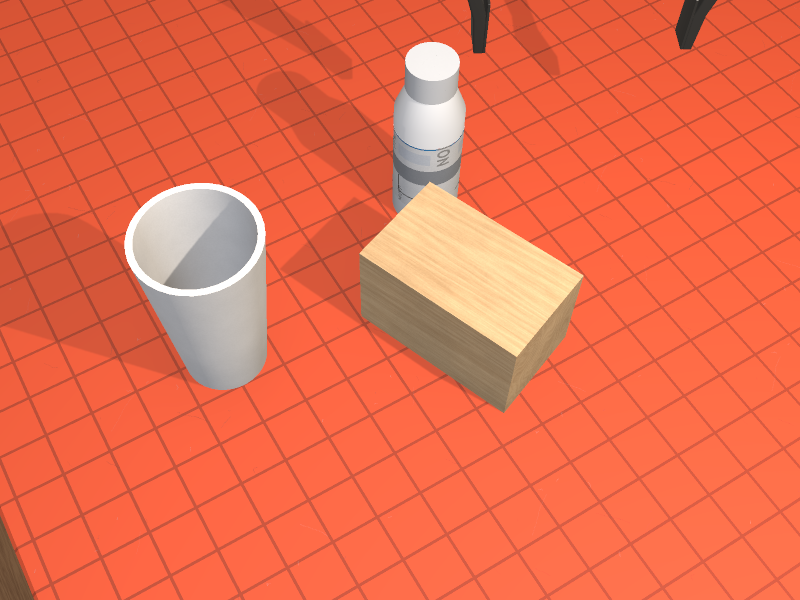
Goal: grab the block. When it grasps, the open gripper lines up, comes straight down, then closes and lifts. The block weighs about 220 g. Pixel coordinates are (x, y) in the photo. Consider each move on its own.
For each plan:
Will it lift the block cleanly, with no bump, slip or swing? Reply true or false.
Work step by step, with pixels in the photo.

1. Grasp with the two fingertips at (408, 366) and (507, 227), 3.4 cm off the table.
Way in: clear.
The fingers overlap it by 2.7 cm from their tips.
Width at the pads: 6.1 cm
Once gripped, the pads press on it about 5° from head-on.
Weight: about 220 g
Center of mass: (466, 296), 0.3 cm horizontally from the middle of where it's gripped
The pads can hold that.
Answer: true

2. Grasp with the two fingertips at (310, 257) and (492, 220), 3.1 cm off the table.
Way in: clear.
The fingers overlap it by 3.1 cm from their tips.
They meet a corner or a slope.
That's too steep for friction to hold.
Answer: false

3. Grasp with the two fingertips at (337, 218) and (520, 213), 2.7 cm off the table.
Way in: clear.
The fingers overlap it by 3.5 cm from their tips.
They meet a corner or a slope.
That's too steep for friction to hold.
Answer: false

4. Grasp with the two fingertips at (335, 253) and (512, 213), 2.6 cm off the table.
Way in: clear.
The fingers overlap it by 3.5 cm from their tips.
They meet a corner or a slope.
That's too steep for friction to hold.
Answer: false

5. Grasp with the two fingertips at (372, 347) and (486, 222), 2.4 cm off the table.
Way in: clear.
The fingers overlap it by 3.7 cm from their tips.
Width at the pads: 5.9 cm
Once gripped, the pads press on it head-on.
Weight: about 220 g
Center of mass: (466, 296), 2.2 cm horizontally from the middle of where it's gripped
The pads can hold that.
Answer: true

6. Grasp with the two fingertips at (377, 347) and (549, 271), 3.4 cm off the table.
Way in: clear.
The fingers overlap it by 2.7 cm from their tips.
Width at the pads: 7.0 cm
Once gripped, the pads press on it about 20° from head-on.
Weight: about 220 g
Center of mass: (466, 296), 0.8 cm horizontally from the middle of where it's gripped
The pads can hold that.
Answer: true

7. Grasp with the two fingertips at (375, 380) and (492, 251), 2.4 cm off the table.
Way in: clear.
The fingers overlap it by 3.7 cm from their tips.
Width at the pads: 5.9 cm
Once gripped, the pads press on it head-on.
Weight: about 220 g
Center of mass: (466, 296), 0.9 cm horizontally from the middle of where it's gripped
The pads can hold that.
Answer: true

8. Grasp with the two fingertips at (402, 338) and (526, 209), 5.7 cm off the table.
Way in: clear.
The fingers overlap it by 0.5 cm from their tips.
Width at the pads: 5.9 cm
Once gripped, the pads press on it head-on.
Weight: about 220 g
Center of mass: (466, 296), 0.1 cm horizontally from the middle of where it's gripped
The pads can hold that.
Answer: true
